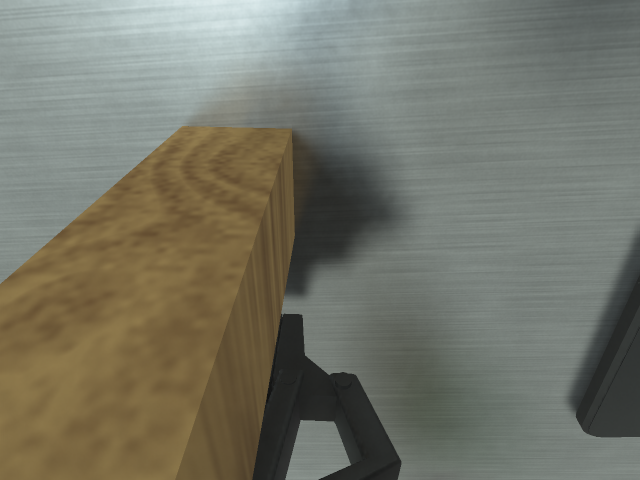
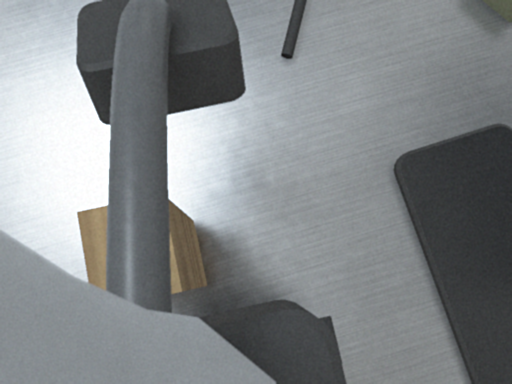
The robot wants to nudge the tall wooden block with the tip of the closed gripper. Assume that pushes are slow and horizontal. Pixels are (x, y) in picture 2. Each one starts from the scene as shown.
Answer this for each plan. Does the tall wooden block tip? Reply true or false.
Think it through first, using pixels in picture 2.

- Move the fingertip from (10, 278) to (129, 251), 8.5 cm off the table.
Center of mass: (154, 255)
The push is 8.5 cm up, and the edge of the base is 1.5 cm past the center of mass.
Tipping takes table friction over about 0.2, and most tables have more.
Answer: true

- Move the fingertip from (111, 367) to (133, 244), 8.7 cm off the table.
Center of mass: (154, 255)
The push is 8.7 cm up, and the edge of the base is 2.0 cm past the center of mass.
Tipping takes table friction over about 0.2, and most tables have more.
Answer: true
